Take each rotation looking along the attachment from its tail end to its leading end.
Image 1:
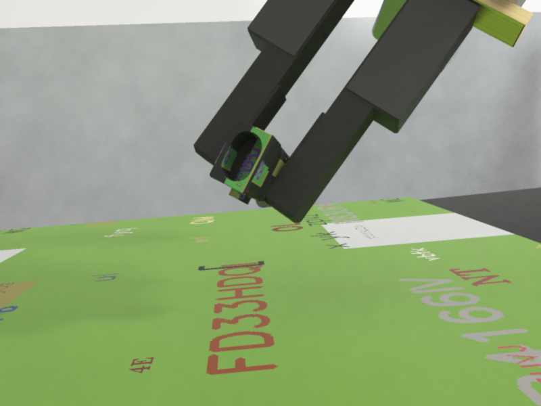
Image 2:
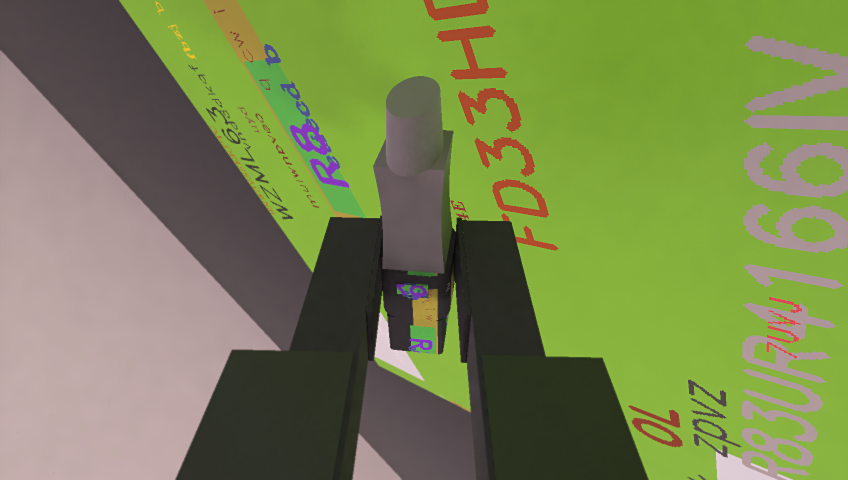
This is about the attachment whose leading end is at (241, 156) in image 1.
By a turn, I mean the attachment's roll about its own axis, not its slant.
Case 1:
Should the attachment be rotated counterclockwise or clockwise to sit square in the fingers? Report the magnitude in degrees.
7.9° counterclockwise
